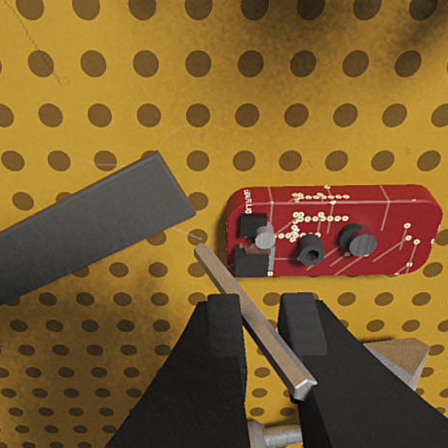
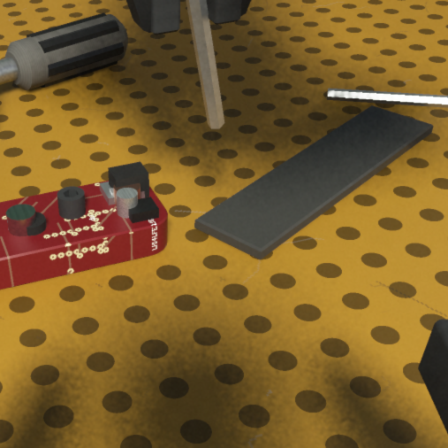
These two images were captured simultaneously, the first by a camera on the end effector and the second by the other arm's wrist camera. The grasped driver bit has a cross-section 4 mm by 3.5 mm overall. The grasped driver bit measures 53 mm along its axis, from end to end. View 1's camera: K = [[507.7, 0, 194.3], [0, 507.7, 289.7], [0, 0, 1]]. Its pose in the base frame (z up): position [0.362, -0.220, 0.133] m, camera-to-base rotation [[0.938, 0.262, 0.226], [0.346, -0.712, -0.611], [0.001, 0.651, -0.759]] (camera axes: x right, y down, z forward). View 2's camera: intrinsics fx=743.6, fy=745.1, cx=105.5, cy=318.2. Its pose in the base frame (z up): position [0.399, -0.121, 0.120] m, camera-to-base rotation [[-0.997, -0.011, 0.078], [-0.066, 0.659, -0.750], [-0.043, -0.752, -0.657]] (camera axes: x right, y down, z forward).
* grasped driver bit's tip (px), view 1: (200, 250)
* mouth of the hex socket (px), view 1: (312, 255)
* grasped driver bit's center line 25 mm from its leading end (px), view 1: (238, 300)
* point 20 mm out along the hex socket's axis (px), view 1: (325, 301)
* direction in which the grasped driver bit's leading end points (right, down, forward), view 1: [-0.27, -0.45, 0.85]
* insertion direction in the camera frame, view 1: [0.00, -0.65, 0.76]
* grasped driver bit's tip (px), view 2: (216, 124)
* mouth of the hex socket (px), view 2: (70, 193)
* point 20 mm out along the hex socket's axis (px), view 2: (64, 123)
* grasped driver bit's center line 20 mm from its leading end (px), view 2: (205, 55)
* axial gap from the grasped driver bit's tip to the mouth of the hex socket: 22.5 mm
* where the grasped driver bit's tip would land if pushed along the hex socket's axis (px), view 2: (211, 205)
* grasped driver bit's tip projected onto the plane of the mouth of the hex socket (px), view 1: (199, 200)
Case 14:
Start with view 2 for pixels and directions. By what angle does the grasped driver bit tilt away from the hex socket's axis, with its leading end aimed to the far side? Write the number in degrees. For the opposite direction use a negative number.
17
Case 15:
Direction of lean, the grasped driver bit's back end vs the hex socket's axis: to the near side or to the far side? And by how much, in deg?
17° to the near side
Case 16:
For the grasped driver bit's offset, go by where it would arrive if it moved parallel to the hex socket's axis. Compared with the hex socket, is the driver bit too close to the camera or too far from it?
Too close
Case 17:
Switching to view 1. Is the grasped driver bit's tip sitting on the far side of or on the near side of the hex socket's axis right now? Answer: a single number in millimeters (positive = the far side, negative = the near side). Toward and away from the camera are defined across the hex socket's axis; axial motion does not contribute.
-25.0
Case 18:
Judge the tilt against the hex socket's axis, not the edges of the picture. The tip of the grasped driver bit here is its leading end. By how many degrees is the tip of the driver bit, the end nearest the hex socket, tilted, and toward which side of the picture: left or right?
18° to the left
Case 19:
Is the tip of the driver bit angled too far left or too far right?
Too far left
